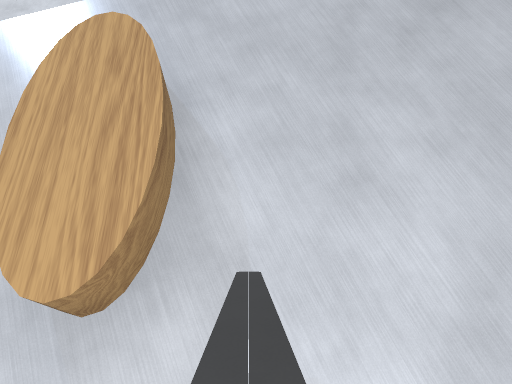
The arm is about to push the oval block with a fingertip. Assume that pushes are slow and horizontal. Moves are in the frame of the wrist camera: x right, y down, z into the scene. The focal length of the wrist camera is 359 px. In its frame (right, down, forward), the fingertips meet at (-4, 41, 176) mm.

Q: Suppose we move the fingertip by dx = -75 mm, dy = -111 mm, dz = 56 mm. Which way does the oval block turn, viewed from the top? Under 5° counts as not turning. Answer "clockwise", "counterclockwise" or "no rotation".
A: counterclockwise

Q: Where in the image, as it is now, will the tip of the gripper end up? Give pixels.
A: (134, 84)

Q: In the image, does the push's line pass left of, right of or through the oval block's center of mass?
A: Right of it

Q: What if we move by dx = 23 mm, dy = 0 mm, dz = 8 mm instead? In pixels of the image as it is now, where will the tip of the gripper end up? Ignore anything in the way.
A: (293, 271)

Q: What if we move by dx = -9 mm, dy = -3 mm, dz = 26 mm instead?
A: (233, 259)

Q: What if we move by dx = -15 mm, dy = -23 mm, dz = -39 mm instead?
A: (207, 237)

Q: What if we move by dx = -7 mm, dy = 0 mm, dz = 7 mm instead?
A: (235, 272)

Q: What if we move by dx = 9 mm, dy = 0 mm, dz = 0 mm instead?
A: (267, 275)

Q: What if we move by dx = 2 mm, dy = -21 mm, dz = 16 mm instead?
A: (253, 229)
